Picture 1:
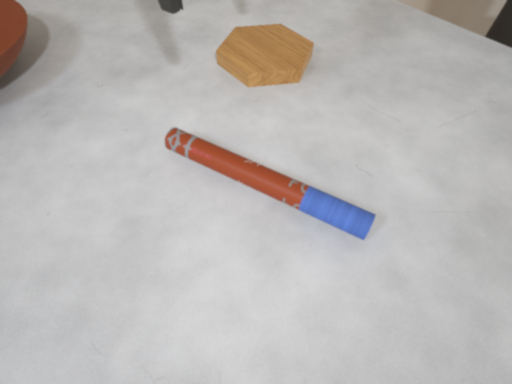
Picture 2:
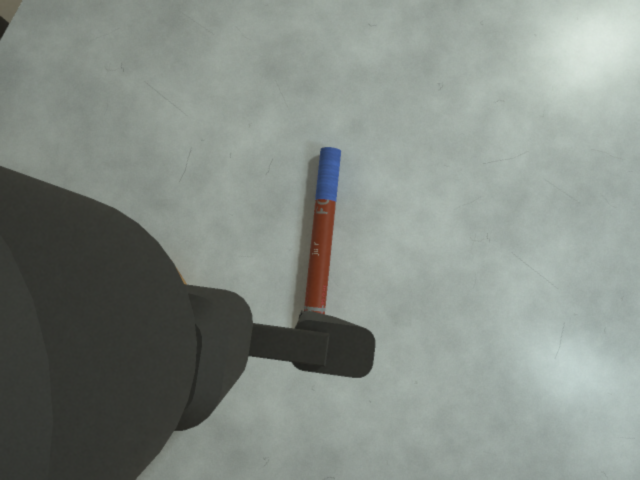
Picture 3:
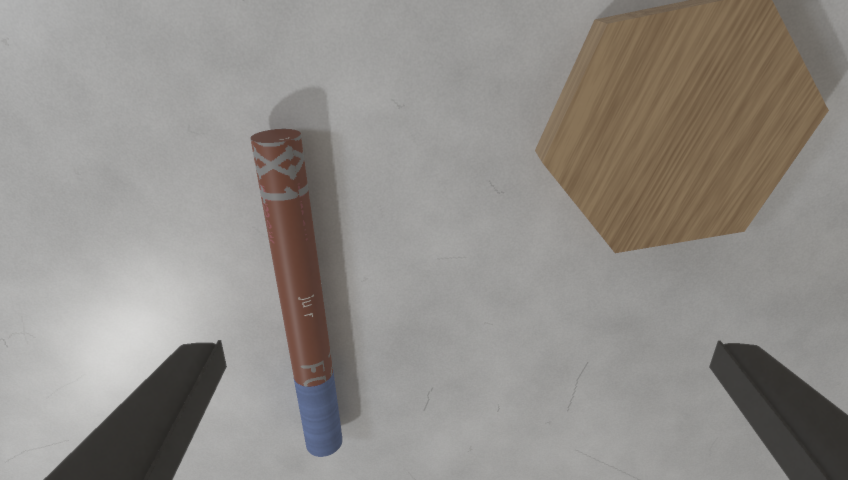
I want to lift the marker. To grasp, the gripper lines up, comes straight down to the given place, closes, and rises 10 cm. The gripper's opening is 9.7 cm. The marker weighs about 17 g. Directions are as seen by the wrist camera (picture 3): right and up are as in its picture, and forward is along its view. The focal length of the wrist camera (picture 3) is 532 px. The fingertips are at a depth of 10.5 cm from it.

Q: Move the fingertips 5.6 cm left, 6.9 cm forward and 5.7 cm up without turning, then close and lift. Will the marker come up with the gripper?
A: Yes.

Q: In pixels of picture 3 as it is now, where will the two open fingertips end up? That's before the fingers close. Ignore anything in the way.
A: [131, 133] and [428, 134]
